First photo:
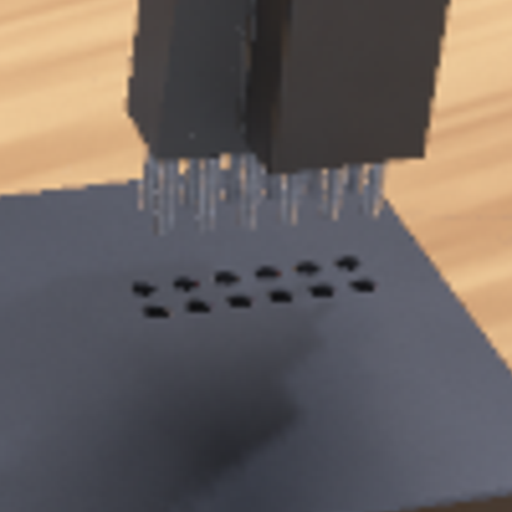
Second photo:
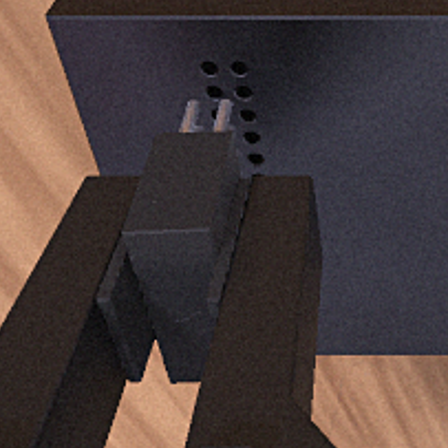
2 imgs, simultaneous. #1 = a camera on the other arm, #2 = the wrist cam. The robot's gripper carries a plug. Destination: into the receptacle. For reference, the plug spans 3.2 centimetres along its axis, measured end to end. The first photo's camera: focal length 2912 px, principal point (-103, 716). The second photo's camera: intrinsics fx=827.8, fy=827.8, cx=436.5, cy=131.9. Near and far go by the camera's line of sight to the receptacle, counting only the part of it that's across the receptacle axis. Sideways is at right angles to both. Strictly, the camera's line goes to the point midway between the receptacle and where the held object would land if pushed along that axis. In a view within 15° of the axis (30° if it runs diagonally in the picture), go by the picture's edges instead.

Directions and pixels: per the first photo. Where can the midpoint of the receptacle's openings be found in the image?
(253, 286)

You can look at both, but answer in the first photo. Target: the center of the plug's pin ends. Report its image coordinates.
(259, 209)

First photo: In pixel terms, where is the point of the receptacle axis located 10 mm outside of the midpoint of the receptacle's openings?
(260, 211)

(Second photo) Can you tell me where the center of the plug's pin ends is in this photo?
(222, 165)

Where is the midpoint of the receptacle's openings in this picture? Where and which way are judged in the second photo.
(235, 127)

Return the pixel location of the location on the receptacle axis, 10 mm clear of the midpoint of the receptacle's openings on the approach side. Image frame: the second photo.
(224, 164)

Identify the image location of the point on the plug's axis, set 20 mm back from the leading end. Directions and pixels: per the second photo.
(203, 250)

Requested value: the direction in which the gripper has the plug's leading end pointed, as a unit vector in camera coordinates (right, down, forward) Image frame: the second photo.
[-0.06, -0.60, 0.79]

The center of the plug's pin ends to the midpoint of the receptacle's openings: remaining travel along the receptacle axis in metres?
0.0102 m

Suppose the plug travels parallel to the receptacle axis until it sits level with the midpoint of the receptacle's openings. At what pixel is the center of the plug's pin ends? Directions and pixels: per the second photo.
(234, 128)

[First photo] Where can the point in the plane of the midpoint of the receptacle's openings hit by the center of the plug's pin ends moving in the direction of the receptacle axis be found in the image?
(251, 285)

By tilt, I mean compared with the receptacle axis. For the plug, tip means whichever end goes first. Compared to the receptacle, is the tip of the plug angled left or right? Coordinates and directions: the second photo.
Left.

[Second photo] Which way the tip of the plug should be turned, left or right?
It should be turned to the right.

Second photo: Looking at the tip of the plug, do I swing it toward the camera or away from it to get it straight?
Toward

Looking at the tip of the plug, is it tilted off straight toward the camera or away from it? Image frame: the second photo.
Away

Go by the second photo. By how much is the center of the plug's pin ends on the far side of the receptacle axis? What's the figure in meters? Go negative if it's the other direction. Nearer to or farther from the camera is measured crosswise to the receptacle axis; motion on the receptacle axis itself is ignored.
0.0002

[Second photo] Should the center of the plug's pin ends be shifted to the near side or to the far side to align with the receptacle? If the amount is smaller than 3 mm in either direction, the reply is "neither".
neither

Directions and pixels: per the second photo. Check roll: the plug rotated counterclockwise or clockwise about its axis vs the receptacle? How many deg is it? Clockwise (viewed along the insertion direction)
0°

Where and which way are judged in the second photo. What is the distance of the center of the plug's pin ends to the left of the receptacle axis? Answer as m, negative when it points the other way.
0.0002

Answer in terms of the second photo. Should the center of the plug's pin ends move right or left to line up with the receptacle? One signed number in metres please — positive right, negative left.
0.0002

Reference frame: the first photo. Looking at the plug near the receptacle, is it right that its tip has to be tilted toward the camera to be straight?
Yes

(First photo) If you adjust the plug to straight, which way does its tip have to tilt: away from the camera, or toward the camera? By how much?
Toward the camera, 2 degrees
